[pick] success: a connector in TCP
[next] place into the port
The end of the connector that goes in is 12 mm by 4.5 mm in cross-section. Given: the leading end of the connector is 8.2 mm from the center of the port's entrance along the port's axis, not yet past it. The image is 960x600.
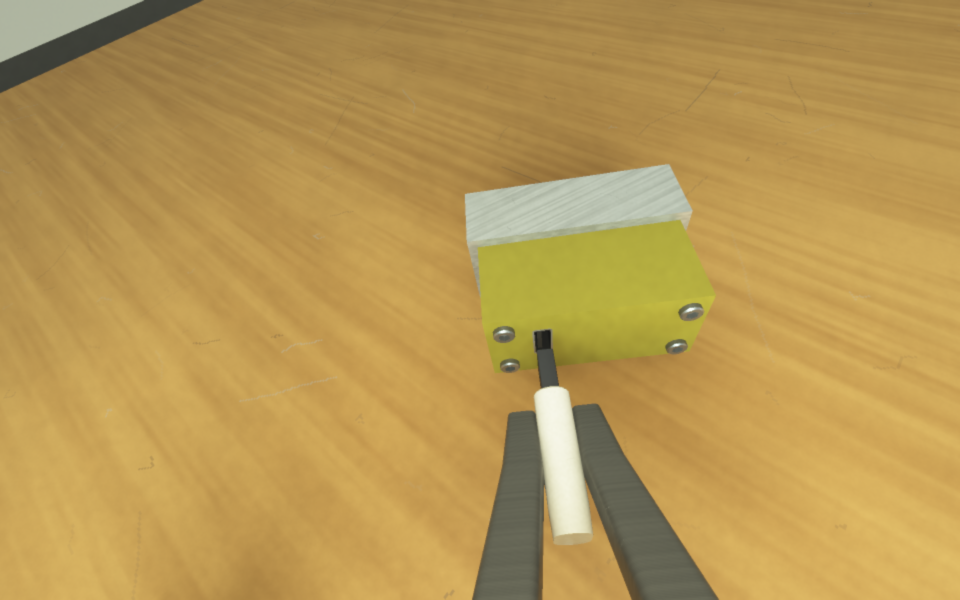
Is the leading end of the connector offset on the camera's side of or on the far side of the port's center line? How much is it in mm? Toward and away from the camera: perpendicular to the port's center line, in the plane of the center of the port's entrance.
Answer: 3.6 mm to the camera's side
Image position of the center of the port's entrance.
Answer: (542,341)
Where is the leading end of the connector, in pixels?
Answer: (545,359)
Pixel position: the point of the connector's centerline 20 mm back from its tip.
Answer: (555,427)
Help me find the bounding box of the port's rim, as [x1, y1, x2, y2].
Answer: [533, 329, 551, 352]
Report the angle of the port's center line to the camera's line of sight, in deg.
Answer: 59
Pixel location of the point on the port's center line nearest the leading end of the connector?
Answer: (546,365)
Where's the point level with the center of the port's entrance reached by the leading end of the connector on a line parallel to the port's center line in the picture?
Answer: (541,335)
